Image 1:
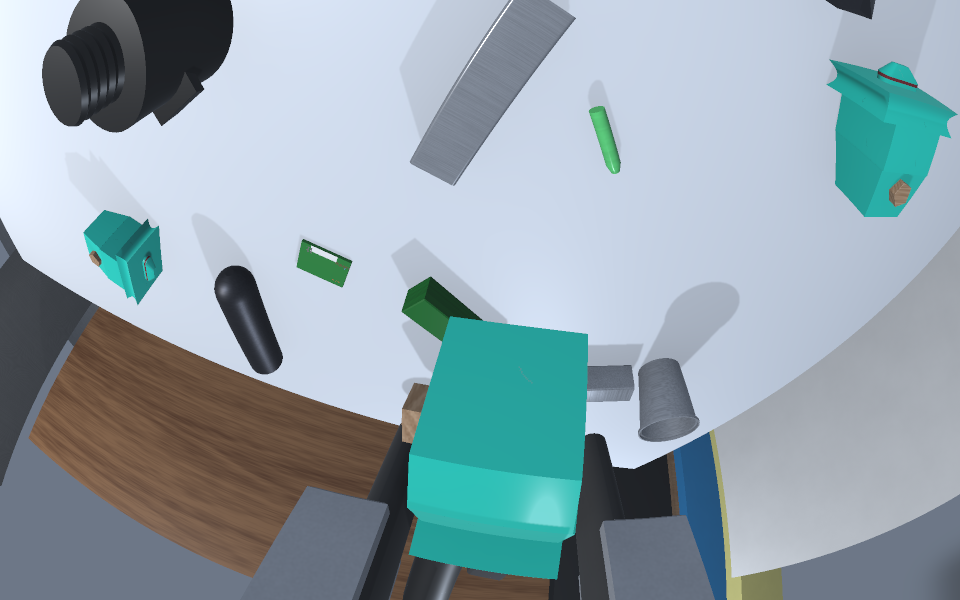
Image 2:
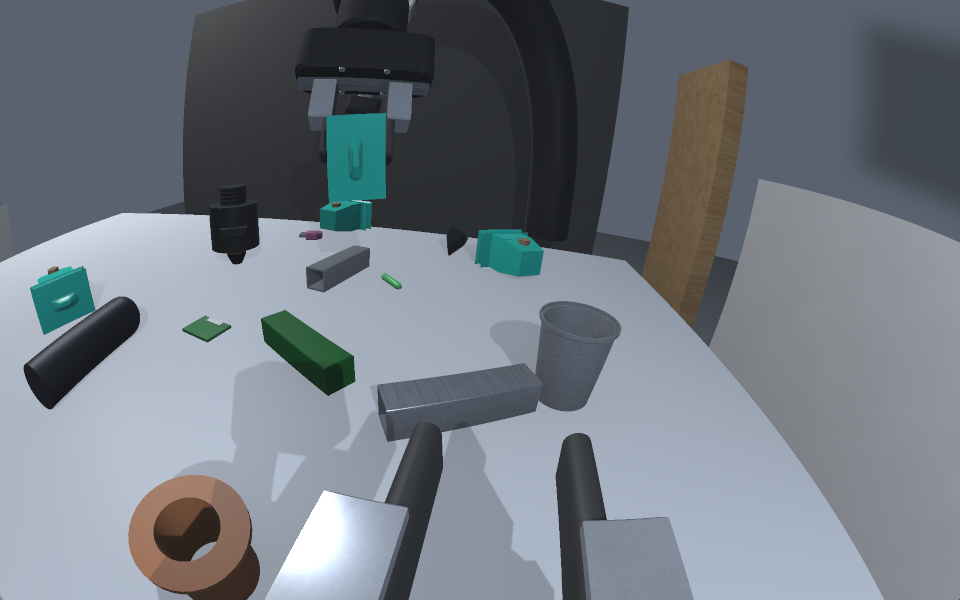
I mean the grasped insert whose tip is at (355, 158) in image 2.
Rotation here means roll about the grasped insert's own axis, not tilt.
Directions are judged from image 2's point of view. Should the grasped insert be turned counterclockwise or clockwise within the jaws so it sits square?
clockwise
